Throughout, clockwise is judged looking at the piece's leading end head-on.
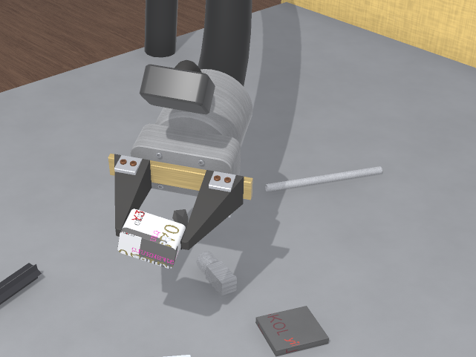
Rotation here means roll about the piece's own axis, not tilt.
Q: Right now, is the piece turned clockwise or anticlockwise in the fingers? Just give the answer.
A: Clockwise
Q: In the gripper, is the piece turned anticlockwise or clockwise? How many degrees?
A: 10 degrees clockwise
